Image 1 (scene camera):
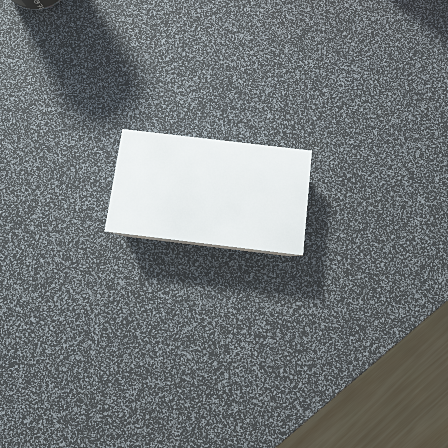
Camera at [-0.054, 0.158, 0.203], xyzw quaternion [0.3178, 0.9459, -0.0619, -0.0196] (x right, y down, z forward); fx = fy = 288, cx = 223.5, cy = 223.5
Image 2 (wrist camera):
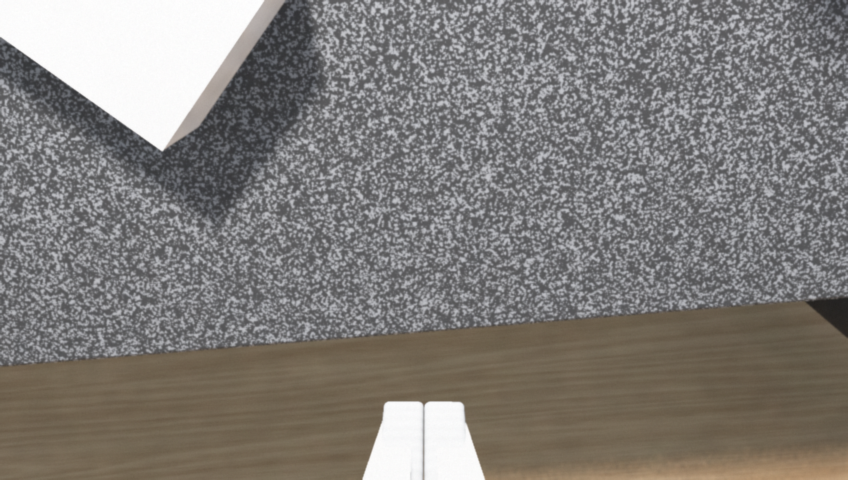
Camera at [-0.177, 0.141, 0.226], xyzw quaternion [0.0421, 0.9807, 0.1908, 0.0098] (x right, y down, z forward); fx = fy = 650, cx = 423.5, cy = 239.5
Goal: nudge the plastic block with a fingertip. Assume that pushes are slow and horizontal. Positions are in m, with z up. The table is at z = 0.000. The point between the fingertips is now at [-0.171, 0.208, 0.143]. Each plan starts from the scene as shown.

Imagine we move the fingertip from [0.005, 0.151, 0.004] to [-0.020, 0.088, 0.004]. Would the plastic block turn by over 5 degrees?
Yes

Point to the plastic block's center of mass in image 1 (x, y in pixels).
[211, 196]

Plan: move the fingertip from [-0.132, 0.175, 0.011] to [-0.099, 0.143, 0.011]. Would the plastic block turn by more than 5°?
No.
